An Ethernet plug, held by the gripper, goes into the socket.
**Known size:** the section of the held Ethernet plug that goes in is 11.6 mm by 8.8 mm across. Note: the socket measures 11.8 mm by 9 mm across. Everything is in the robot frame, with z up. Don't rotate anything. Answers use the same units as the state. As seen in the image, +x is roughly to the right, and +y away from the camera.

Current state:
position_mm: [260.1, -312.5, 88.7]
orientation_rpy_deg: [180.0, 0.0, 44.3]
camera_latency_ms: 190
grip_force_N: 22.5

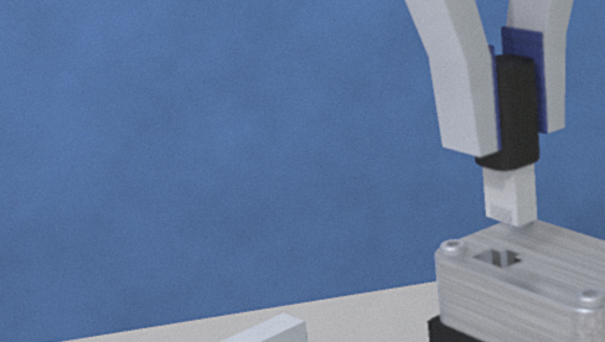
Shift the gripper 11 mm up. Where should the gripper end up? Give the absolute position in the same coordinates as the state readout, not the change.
[260.1, -312.5, 99.7]
